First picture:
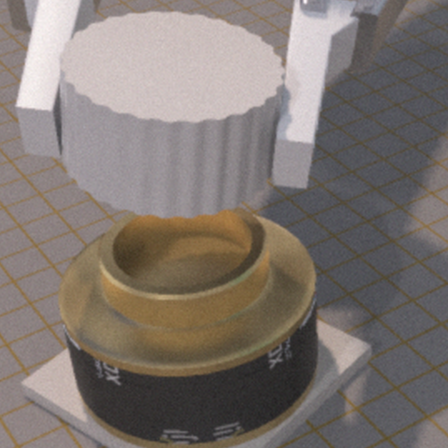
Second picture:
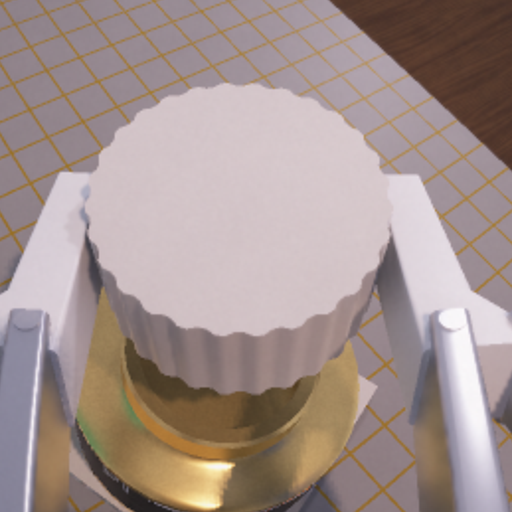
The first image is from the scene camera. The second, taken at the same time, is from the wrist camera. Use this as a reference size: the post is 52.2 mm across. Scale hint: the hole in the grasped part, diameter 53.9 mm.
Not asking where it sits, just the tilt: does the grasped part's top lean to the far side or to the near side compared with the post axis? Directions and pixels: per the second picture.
Near side

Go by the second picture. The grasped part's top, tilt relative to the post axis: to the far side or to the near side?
Near side

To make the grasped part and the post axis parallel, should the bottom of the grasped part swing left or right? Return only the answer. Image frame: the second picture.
Left

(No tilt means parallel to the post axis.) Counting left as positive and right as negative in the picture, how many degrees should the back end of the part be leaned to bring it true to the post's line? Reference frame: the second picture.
-8°

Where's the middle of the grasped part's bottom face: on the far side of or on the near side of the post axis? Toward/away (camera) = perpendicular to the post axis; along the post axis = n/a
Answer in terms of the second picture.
Far side

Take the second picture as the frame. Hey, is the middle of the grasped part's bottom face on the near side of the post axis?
No
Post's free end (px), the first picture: (182, 243)
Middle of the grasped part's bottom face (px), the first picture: (169, 155)
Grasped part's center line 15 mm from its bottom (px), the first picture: (171, 109)
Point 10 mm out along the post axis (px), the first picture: (178, 216)
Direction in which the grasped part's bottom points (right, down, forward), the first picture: [-0.09, 0.75, 0.66]
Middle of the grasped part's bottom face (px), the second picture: (239, 270)
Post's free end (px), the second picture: (222, 350)
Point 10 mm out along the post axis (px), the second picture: (227, 334)
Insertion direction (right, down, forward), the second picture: [-0.23, 0.68, 0.70]
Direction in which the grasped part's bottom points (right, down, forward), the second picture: [-0.09, 0.69, 0.72]
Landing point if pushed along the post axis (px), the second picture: (220, 333)
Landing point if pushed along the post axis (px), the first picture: (181, 252)
